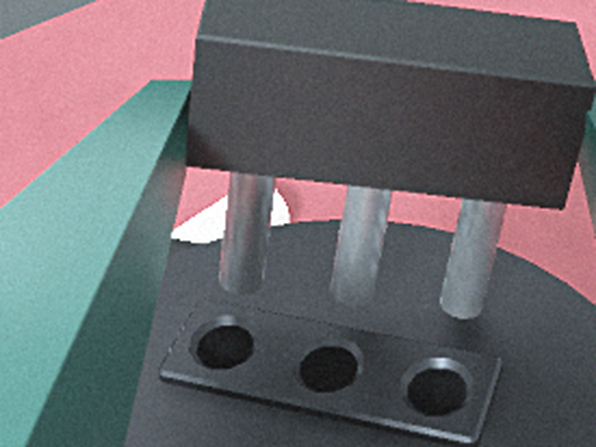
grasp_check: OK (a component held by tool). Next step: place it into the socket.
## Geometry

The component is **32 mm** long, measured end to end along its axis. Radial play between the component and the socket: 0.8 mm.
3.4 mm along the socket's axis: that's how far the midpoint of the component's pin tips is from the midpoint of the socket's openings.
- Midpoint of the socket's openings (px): [327, 363]
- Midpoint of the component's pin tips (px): [351, 292]
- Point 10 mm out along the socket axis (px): [317, 298]
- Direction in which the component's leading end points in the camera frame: [-0.15, 0.85, 0.50]
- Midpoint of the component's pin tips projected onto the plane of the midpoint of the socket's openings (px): [354, 314]

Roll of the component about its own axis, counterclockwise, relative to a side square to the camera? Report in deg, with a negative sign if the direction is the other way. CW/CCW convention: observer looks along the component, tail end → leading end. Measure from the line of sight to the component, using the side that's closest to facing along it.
6

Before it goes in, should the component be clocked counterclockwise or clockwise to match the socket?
clockwise

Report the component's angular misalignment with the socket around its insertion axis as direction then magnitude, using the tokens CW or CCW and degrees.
CCW 19

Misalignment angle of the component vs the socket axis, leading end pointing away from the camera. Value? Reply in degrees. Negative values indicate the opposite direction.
-6

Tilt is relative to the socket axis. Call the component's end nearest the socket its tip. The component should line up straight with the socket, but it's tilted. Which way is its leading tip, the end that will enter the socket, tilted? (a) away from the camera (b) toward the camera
b

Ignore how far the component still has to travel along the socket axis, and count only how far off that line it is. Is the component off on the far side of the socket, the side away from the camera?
Yes

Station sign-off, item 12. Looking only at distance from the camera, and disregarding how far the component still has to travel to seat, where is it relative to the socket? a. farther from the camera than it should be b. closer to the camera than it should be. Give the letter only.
a

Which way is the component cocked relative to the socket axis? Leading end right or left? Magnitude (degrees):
14 degrees left

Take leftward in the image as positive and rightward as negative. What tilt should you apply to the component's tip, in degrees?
-14°
